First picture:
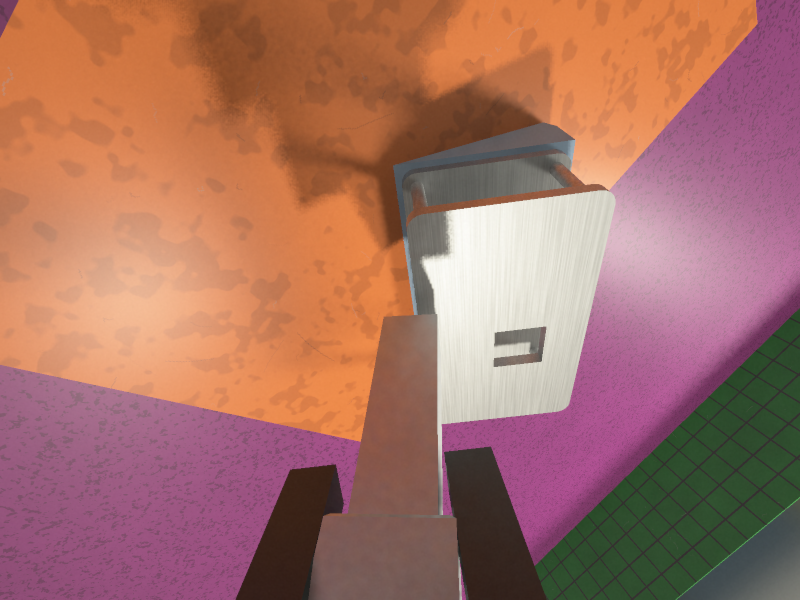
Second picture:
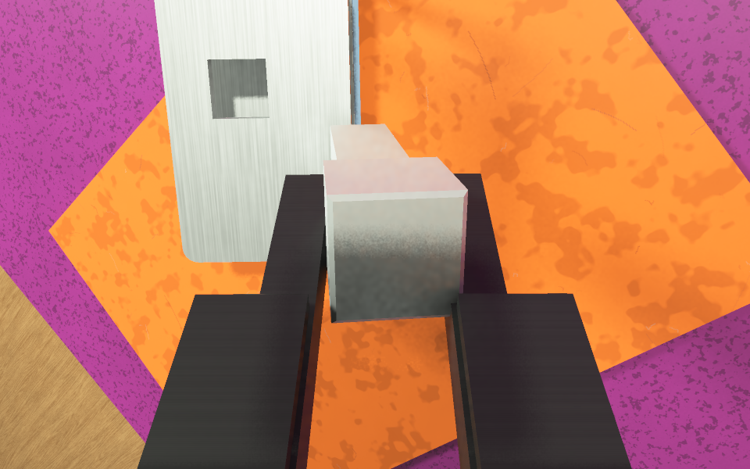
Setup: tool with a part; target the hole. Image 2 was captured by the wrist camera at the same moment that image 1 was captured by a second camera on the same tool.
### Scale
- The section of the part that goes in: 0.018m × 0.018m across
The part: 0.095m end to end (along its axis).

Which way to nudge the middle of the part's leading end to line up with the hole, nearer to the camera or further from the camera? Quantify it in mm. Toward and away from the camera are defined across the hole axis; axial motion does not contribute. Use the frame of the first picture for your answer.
Further, 26.4 mm

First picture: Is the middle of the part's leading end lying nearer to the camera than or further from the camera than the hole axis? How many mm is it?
Nearer, 26.4 mm
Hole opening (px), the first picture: [518, 347]
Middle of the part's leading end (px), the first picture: [413, 335]
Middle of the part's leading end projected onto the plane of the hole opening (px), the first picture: [411, 320]
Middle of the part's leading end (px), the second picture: [358, 151]
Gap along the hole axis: 8.0 mm

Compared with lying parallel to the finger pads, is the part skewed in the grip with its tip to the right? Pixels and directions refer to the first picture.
Yes
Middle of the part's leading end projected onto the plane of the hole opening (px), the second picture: [358, 148]
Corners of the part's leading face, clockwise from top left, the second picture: [329, 125], [384, 123], [384, 177], [331, 179]
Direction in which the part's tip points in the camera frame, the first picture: [0.07, -0.58, 0.81]
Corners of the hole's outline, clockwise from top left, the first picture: [494, 332], [546, 326], [541, 361], [493, 367]

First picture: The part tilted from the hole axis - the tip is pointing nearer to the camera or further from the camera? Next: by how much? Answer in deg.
Further, 4 degrees

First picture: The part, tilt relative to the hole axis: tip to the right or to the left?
Right

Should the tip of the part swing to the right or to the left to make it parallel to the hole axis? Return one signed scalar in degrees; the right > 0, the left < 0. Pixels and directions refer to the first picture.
-5
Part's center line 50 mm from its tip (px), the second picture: [373, 193]
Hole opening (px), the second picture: [238, 89]

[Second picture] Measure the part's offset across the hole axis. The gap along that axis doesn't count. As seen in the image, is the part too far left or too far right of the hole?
Too far right
